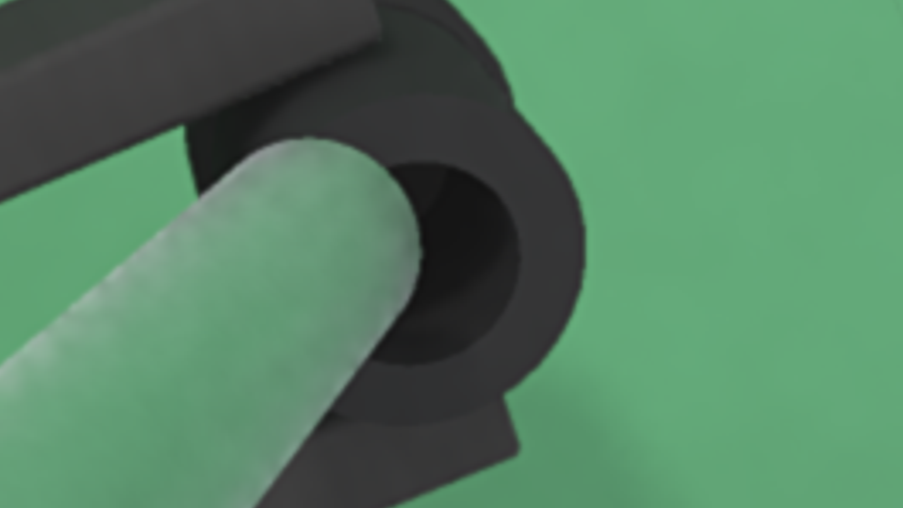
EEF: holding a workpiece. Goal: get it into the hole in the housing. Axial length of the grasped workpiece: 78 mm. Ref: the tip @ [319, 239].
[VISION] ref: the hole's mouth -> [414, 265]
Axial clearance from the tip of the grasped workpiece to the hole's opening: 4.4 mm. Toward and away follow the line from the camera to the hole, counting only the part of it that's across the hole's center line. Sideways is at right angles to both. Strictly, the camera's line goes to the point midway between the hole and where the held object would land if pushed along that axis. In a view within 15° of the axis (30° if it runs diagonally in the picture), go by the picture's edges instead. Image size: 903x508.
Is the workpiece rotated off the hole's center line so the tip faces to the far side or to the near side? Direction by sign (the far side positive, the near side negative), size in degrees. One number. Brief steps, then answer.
Tip at [319, 239]
30 mm back along its center line: [180, 386]
If it were straight, that would be at [385, 400]
The difference has a component of 86.5 px to the near side
At about 17.04 px/mm, that's 86.5 / 17.04 = 5.1 mm
Its rear end leans asin(5.1 / 30) = 10° that way, so its tip points to the far side
=> +10
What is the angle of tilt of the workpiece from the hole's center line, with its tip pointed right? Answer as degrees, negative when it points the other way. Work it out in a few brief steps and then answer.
Tip at [319, 239]
30 mm back along its center line: [180, 386]
If it were straight, that would be at [385, 400]
The difference has a component of 179.0 px left
At about 18.39 px/mm, that's 179.0 / 18.39 = 9.7 mm
Its rear end leans asin(9.7 / 30) = 19° that way, so its tip points right
=> +19
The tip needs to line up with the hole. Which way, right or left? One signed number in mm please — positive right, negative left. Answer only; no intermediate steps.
+5.0
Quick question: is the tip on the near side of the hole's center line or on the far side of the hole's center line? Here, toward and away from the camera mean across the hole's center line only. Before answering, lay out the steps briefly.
Tip at [319, 239], hole at [414, 265]
Gap along the axis ≈ 4.4 mm
Pushed straight in, it lands at [311, 220]
Its miss has a component of 85.5 px to the near side
Scale that way ≈ 13.81 px/mm
Offset = 85.5 / 13.81 = 6.2 mm
=> near side
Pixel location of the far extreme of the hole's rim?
[455, 354]
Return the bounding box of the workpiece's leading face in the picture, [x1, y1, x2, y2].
[244, 162, 396, 314]
